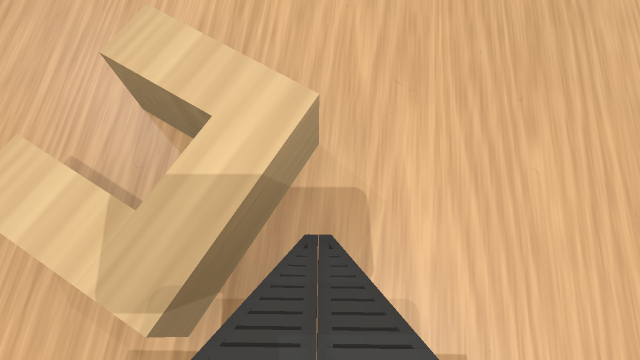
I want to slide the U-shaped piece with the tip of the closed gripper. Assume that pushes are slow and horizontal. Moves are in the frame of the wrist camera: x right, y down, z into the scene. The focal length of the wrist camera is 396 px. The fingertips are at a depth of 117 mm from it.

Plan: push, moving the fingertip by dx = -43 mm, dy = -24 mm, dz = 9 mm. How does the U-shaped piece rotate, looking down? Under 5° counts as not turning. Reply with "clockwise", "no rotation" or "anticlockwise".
no rotation

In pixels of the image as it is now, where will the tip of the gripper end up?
(180, 178)

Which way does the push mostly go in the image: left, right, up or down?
left

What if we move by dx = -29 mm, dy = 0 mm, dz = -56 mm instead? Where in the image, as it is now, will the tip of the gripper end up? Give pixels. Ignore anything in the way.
(127, 330)

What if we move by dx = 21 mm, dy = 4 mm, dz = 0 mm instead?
(390, 271)
